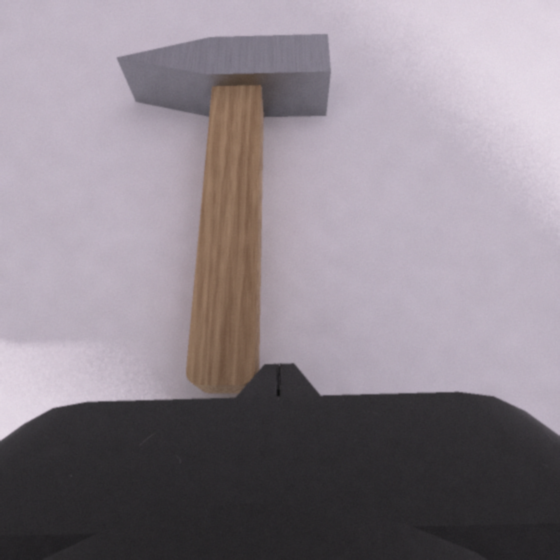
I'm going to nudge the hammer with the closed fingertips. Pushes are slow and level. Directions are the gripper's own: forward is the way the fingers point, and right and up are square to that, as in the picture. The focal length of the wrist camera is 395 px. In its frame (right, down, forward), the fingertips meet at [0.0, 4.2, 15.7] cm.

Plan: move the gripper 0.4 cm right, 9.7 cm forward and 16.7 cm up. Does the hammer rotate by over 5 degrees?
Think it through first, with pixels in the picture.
The push goes from [280, 384] to [279, 53].
In the picture, it goes mostly up.
The center of mass is at [245, 88]. Projected to the push's height, it's at [246, 99].
The push's line passes right of the center of mass.
Pushing up, right of the center of mass, turns it counterclockwise.
Answer: Yes.
